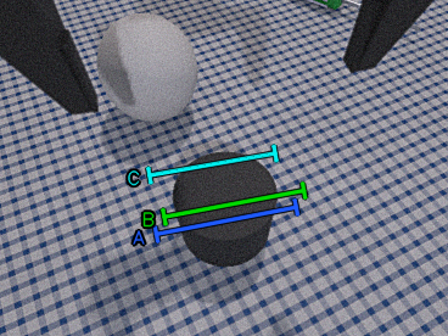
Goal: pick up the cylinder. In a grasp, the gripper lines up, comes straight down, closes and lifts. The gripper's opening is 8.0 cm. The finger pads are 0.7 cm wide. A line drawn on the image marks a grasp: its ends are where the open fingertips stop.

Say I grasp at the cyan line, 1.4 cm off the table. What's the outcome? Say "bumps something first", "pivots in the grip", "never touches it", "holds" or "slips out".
never touches it
